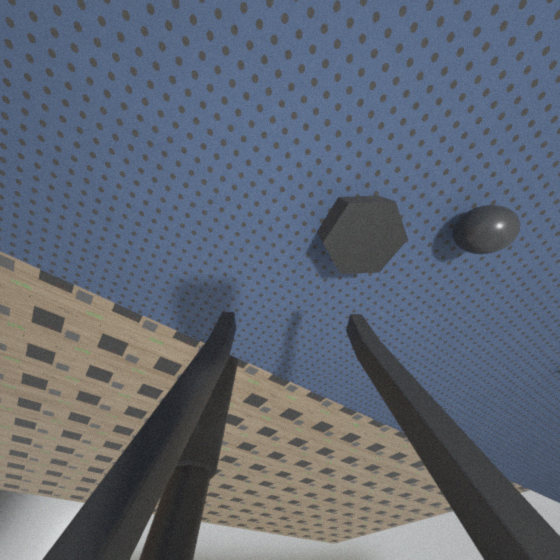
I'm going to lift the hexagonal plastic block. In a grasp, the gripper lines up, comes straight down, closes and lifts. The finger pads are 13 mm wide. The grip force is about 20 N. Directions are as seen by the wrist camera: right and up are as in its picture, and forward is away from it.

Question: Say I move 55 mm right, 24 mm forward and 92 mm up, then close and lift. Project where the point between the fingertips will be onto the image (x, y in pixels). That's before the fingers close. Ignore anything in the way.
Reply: (369, 181)

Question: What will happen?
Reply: The fingers miss it, and close on air.
